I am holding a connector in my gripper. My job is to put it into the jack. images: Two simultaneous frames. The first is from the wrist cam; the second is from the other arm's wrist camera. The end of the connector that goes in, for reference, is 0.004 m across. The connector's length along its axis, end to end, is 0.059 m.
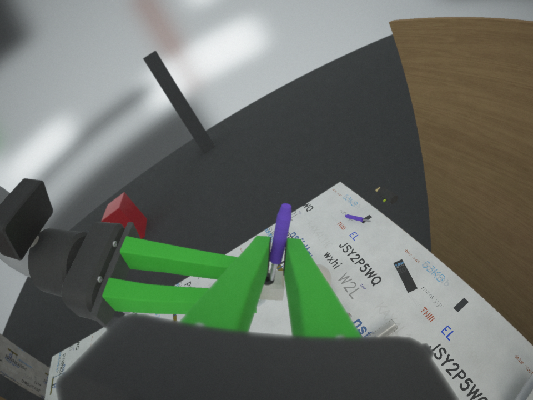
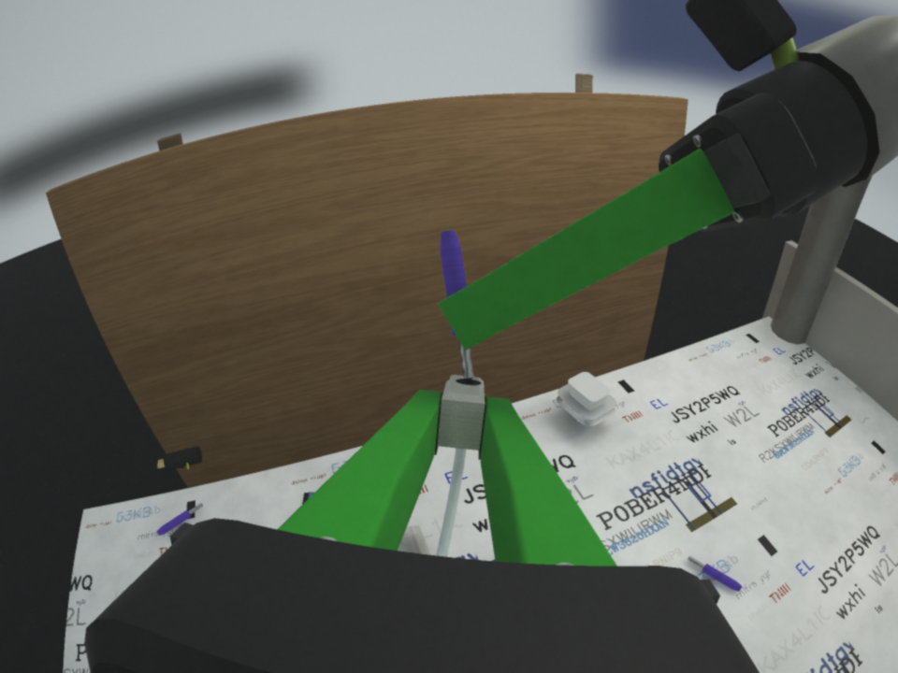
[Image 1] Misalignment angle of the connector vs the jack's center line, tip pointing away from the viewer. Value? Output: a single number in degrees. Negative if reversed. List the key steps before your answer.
Tip at (271, 278)
50 mm back along its center line: (283, 219)
If it were straight, that would be at (274, 232)
The difference has a component of 15.8 px away from the viewer
At about 1.32 px/mm, that's 15.8 / 1.32 = 12.0 mm
Its tail end leans asin(12.0 / 50) = 14° that way, so its tip points toward the viewer
So: -14
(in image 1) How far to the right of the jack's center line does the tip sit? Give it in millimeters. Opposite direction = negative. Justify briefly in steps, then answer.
Tip at (271, 278), jack at (267, 279)
Gap along the axis ≈ 0.5 mm
Pushed straight in, it lands at (271, 279)
Its miss has a component of 4.2 px to the right
Scale that way ≈ 1.45 px/mm
Offset = 4.2 / 1.45 = 2.9 mm
So: 2.9
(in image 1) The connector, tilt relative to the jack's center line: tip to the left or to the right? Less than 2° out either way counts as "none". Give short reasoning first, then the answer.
Tip at (271, 278)
50 mm back along its center line: (283, 219)
If it were straight, that would be at (274, 232)
The difference has a component of 9.1 px to the right
At about 1.76 px/mm, that's 9.1 / 1.76 = 5.2 mm
Its tail end leans asin(5.2 / 50) = 6° that way, so its tip points to the left
So: left
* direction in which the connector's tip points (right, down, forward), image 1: [-0.13, 0.85, 0.50]
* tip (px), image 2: (469, 379)
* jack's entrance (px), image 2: (468, 382)
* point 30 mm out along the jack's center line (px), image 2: (476, 305)
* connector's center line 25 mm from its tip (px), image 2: (460, 316)
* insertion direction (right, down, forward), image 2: [-0.09, 0.98, 0.16]
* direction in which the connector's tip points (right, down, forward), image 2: [0.14, 0.99, 0.04]
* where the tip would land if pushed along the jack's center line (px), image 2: (468, 380)
